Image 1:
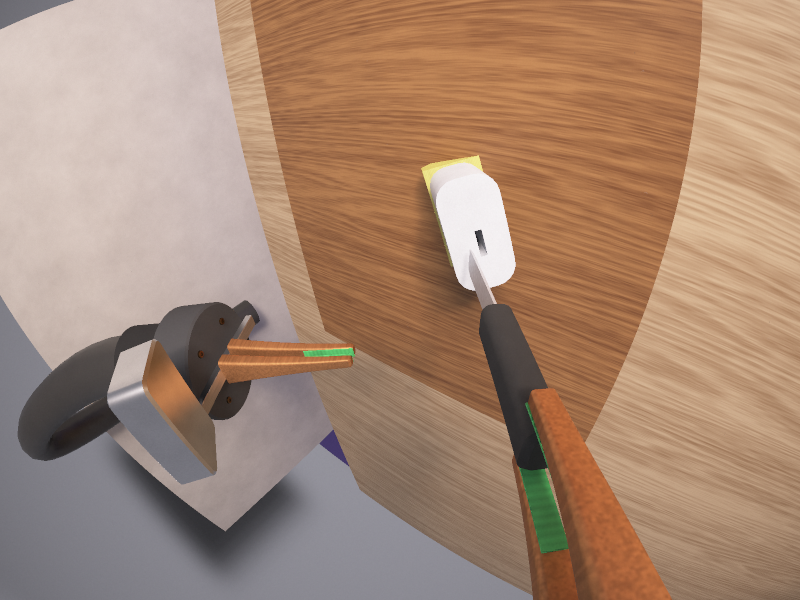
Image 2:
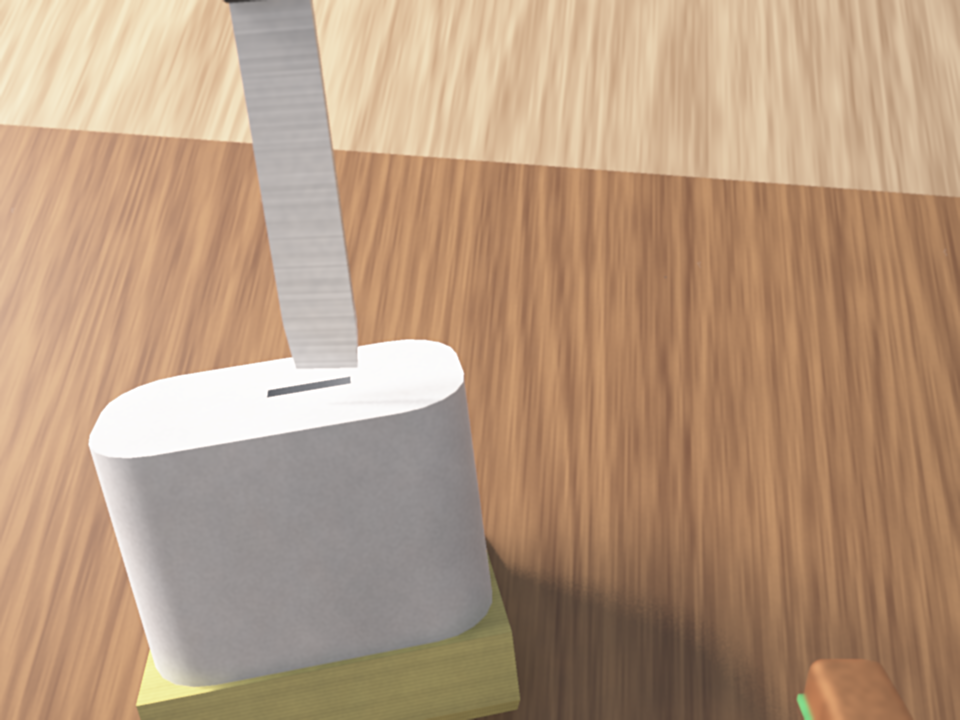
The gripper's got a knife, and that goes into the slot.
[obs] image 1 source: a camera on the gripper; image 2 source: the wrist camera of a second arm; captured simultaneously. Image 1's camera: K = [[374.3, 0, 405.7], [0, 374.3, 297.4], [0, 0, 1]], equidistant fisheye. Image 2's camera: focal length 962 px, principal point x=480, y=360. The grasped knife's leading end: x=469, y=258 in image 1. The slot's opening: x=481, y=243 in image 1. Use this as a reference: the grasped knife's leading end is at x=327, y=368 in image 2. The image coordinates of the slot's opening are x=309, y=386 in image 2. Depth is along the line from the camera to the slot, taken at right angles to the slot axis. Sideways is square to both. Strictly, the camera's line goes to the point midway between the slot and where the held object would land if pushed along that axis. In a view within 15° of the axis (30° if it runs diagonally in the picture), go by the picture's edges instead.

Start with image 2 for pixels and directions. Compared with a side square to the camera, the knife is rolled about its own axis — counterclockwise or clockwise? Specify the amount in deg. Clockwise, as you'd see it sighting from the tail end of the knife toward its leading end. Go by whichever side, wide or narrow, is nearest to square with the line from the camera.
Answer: clockwise, 20°
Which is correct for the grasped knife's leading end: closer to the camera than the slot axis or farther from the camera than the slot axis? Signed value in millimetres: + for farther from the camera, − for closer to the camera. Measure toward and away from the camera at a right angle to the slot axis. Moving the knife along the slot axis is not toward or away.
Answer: -8.5
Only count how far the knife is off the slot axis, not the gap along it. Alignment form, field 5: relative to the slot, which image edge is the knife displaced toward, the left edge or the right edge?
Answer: Right edge
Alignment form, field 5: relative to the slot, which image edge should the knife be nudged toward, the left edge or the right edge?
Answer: Left edge
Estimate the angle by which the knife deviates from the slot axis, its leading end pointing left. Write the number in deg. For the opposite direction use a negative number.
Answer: 2
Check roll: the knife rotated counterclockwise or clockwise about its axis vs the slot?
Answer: clockwise
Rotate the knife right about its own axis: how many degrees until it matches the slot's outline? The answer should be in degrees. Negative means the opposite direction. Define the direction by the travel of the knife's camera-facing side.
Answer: 18
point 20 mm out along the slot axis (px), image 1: x=489, y=257
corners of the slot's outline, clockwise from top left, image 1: x=474, y=231, x=481, y=229, x=487, y=254, x=480, y=256
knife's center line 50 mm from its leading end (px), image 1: x=490, y=311
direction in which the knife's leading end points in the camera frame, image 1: [-0.01, -0.49, 0.87]
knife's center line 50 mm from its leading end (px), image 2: x=277, y=43
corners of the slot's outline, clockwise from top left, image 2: x=267, y=389, x=350, y=375, x=351, y=383, x=266, y=398
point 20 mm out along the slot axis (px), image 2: x=287, y=275
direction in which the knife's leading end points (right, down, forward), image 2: [0.08, 0.92, 0.37]
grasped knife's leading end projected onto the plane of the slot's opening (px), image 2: x=333, y=402
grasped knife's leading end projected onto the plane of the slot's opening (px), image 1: x=467, y=254
